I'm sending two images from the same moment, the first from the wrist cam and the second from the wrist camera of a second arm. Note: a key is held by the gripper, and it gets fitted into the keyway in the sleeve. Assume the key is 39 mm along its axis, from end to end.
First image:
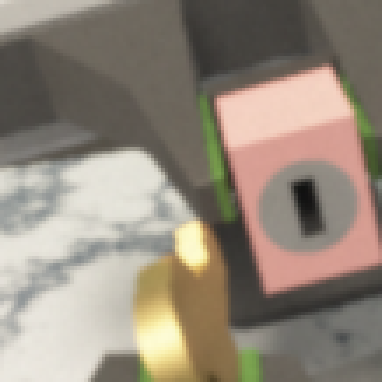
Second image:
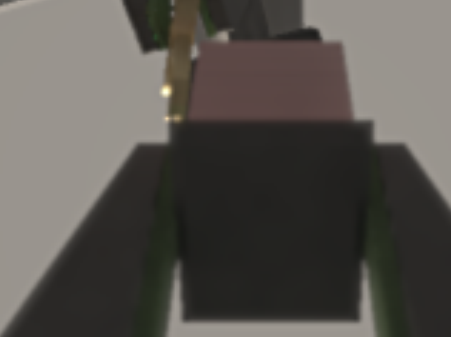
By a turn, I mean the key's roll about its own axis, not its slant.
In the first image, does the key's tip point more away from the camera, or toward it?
Away
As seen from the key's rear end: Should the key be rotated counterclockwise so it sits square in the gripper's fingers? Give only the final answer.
No
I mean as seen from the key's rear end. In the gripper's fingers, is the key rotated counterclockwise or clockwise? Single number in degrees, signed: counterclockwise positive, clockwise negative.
27
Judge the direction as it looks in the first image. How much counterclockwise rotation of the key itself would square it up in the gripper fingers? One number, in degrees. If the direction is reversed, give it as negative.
-27
